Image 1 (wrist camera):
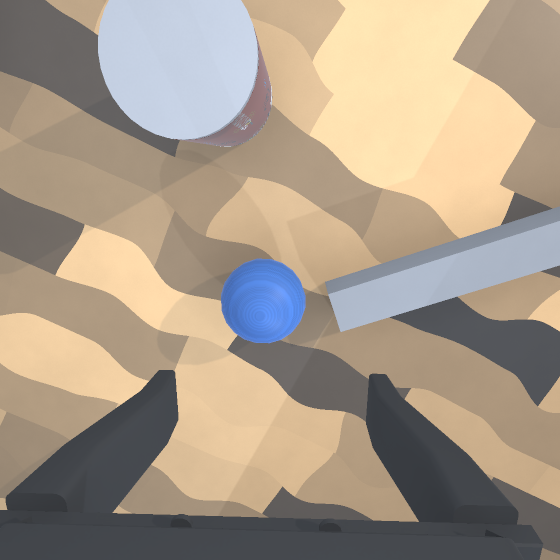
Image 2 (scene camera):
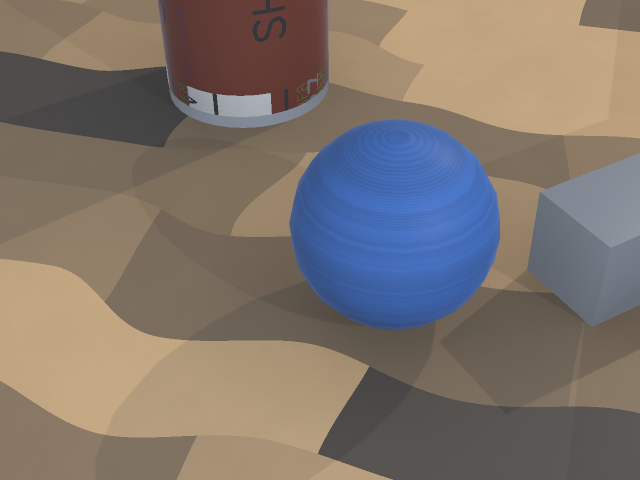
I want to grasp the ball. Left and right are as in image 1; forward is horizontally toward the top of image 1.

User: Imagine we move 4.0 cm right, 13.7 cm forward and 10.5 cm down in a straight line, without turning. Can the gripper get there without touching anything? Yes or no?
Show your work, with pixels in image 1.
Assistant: Path of the gripper's tip: [271, 398] to [352, 74]
Height above the table: 16.3 cm to 5.8 cm
After 11.9 cm, a finger hits the can at [217, 129].
Answer: No
